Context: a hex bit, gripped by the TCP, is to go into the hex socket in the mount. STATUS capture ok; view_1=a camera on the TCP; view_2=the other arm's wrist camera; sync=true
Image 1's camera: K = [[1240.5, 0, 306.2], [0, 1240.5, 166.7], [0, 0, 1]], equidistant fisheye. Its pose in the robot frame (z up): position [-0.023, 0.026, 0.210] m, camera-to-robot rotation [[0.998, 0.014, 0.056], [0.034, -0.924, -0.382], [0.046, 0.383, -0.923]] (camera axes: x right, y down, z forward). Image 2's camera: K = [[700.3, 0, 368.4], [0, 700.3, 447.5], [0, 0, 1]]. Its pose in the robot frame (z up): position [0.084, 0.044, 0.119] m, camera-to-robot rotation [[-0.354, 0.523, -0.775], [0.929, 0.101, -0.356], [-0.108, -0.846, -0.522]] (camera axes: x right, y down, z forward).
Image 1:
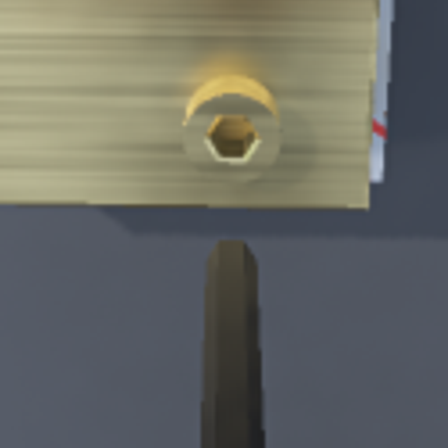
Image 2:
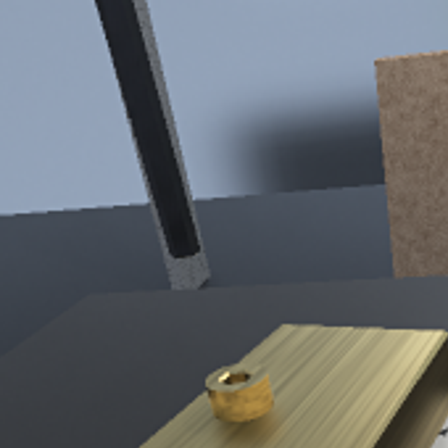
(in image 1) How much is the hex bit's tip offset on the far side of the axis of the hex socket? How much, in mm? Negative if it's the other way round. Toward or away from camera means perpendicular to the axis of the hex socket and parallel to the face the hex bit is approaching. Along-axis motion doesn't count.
4.7
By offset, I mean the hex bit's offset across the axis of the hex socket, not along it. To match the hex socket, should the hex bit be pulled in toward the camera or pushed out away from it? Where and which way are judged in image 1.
Pulled in
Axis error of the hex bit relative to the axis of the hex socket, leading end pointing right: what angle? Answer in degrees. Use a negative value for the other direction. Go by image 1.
-1
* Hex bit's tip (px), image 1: (231, 258)
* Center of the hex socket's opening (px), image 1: (232, 139)
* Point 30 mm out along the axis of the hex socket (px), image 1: (229, 241)
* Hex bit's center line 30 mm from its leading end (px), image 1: (232, 416)
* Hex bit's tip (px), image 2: (186, 254)
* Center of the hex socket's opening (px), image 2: (236, 376)
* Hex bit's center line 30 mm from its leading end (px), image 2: (134, 72)
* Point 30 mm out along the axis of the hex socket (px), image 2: (201, 226)
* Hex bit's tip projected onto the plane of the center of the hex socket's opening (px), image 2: (216, 375)
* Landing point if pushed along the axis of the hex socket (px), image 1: (233, 172)
